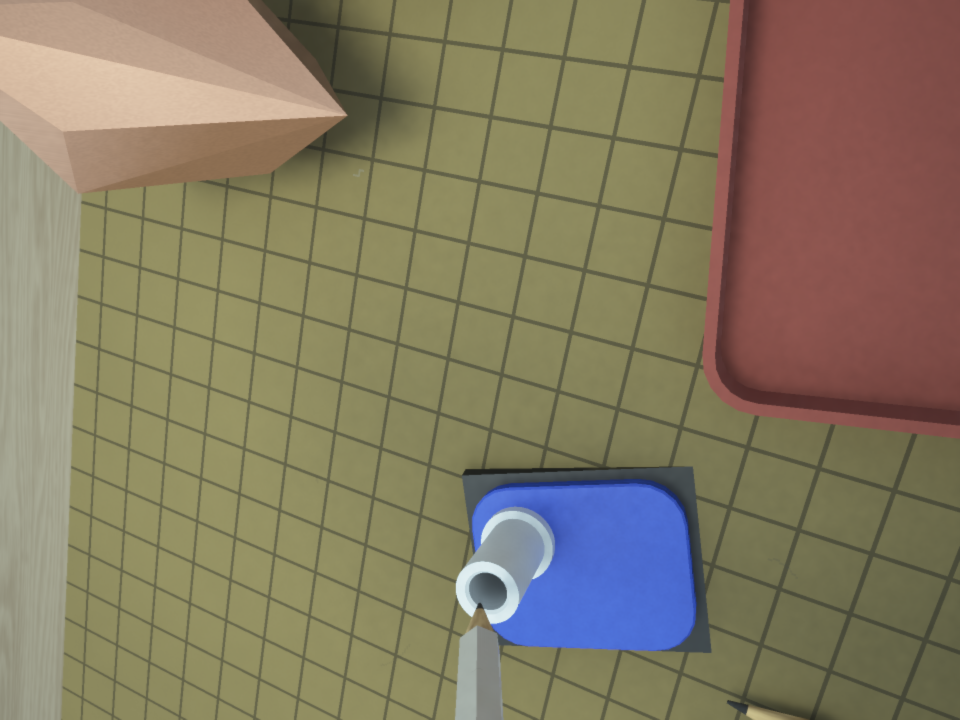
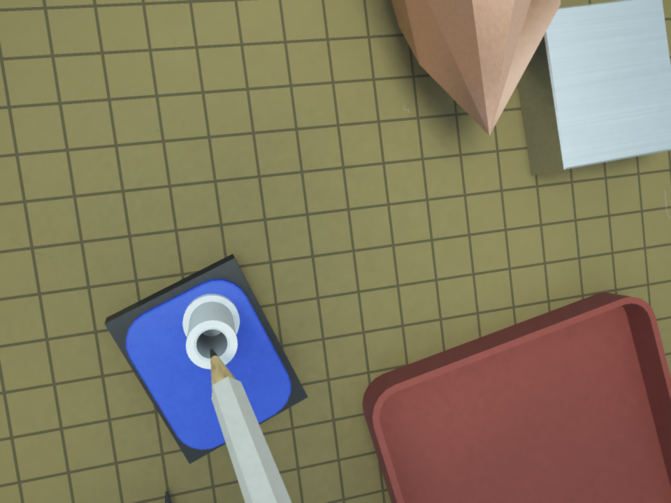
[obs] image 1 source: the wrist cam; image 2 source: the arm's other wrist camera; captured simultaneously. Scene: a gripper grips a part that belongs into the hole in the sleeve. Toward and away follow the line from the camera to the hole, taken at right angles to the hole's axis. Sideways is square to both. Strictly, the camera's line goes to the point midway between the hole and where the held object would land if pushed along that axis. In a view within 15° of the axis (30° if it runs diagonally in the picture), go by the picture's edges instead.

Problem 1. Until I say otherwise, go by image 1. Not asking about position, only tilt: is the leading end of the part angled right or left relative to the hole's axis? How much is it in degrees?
left, 13°
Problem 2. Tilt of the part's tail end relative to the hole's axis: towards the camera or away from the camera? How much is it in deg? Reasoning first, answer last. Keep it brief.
Leading end at (479, 604)
30 mm back along its center line: (479, 677)
If it were straight, that would be at (427, 687)
The difference has a component of 33.3 px towards the camera
At about 4.91 px/mm, that's 33.3 / 4.91 = 6.8 mm
Its tail end leans asin(6.8 / 30) = 13° that way, so its leading end points away from the camera
Answer: towards, 13°
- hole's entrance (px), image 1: (486, 592)
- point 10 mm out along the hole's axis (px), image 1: (472, 615)
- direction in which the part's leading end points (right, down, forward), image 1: [0.00, -0.09, 1.00]
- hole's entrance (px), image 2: (212, 344)
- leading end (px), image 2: (211, 350)
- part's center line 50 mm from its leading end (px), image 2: (261, 485)
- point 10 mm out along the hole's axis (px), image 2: (212, 356)
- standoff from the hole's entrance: 5.0 mm
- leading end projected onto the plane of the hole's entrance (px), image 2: (211, 344)
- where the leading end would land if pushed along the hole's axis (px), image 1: (486, 593)
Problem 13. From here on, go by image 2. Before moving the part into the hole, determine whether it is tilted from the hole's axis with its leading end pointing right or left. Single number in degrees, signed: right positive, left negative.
-10
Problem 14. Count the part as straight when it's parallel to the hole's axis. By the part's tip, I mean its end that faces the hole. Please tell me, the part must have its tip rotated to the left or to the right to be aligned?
To the right.
